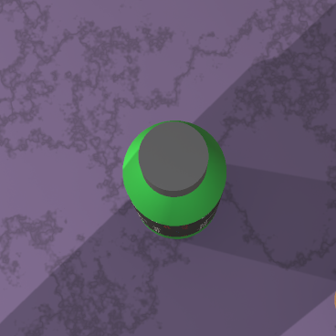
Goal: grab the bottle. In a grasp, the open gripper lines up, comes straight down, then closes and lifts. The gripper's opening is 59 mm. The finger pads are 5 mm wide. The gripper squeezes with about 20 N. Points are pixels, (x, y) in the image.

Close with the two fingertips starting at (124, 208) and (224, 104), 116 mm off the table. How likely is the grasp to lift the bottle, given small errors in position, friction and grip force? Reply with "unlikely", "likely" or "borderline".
likely
